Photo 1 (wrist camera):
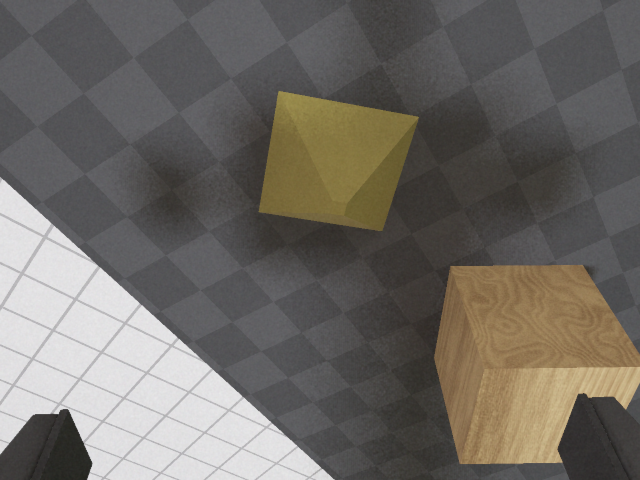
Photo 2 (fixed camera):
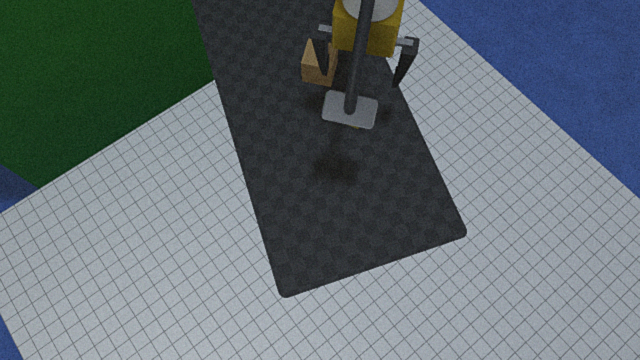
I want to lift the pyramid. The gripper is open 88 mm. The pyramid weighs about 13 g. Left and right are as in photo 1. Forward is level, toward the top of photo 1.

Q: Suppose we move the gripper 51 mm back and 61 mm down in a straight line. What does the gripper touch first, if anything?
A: The cube
